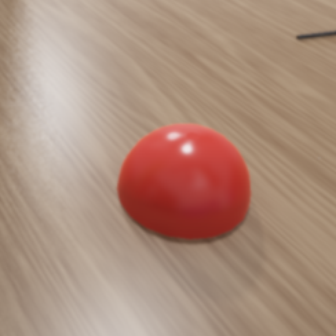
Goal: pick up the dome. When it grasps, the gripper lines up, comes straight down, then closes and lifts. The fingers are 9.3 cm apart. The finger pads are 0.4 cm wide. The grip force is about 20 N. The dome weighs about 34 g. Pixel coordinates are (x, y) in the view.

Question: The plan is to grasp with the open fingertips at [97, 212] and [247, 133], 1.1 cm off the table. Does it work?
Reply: Yes
